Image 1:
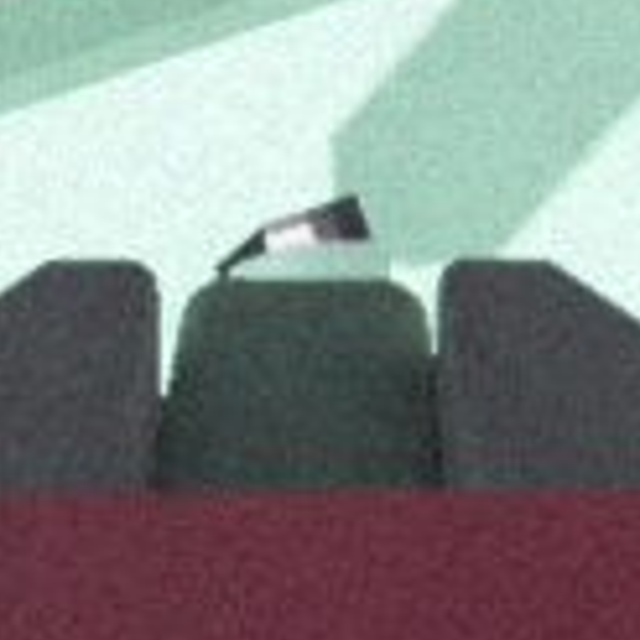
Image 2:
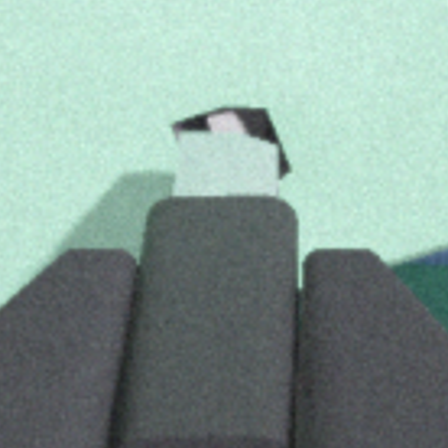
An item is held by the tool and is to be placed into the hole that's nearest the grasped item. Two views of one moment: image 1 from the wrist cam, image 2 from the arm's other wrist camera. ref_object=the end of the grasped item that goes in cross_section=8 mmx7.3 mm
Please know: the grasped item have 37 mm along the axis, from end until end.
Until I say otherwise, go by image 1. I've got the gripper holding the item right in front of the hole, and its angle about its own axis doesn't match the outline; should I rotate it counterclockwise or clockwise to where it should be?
Rotate it 19° counterclockwise.

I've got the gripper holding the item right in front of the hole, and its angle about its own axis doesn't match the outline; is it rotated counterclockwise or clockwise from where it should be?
It's rotated 19° clockwise from where it should be.

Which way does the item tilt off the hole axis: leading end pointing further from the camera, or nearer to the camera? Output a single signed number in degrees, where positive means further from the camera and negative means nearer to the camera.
+2

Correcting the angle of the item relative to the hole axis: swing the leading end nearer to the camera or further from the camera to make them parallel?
nearer
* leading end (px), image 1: [309, 323]
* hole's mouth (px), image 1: [308, 296]
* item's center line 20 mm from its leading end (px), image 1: [301, 487]
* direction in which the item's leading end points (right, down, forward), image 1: [0.01, -0.18, 0.98]
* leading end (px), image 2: [230, 176]
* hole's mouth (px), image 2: [234, 153]
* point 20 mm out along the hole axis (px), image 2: [218, 296]
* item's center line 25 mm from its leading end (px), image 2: [215, 386]
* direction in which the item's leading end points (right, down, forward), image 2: [-0.02, -0.41, 0.91]
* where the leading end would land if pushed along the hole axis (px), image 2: [233, 153]
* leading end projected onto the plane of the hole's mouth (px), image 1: [309, 296]

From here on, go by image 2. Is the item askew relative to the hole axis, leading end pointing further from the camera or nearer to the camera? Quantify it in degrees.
nearer, 2°

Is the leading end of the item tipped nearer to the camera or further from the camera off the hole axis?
nearer
